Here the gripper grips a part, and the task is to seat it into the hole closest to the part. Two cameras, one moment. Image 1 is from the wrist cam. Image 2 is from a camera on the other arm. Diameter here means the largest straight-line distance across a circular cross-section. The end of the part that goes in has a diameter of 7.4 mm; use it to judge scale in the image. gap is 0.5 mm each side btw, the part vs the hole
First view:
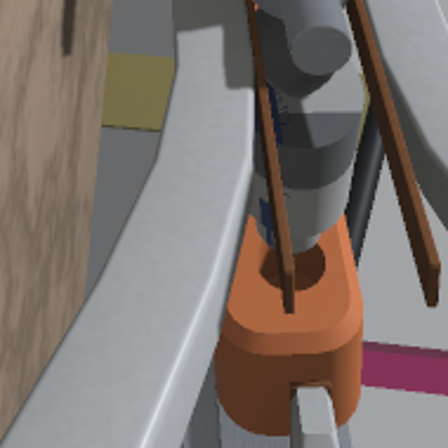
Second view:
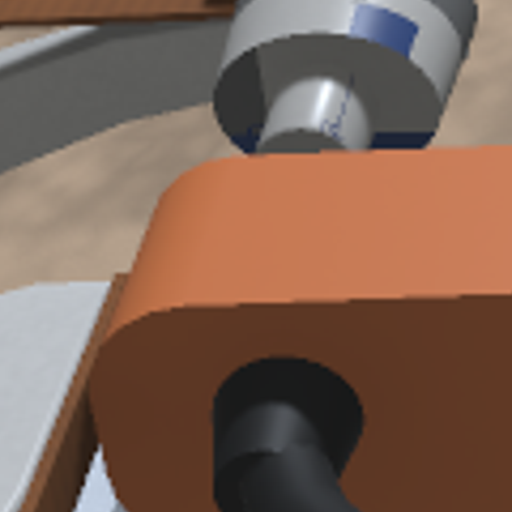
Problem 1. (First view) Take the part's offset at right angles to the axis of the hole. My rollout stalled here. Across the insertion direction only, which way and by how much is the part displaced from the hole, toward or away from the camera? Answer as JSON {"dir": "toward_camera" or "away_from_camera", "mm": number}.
{"dir": "toward_camera", "mm": 3.1}

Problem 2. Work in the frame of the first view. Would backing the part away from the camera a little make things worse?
No

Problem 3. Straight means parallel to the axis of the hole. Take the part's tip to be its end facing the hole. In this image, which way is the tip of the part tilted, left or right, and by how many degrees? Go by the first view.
Left, 2 degrees

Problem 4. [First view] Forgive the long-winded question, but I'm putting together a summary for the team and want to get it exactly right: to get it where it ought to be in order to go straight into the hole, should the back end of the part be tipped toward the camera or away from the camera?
Toward

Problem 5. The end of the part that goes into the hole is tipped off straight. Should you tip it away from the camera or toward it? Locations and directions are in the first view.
away
